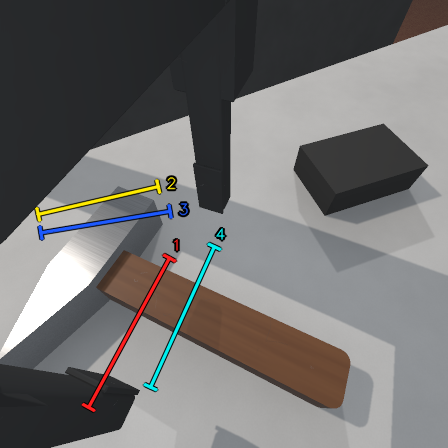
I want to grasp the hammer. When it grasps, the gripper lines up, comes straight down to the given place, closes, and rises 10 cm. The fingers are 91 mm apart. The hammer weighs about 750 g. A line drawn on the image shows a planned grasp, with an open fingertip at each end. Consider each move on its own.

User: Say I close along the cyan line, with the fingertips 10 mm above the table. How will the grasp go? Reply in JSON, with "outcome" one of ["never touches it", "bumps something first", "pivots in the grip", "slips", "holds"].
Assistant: {"outcome": "pivots in the grip"}

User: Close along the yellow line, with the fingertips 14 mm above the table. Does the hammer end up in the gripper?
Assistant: No.
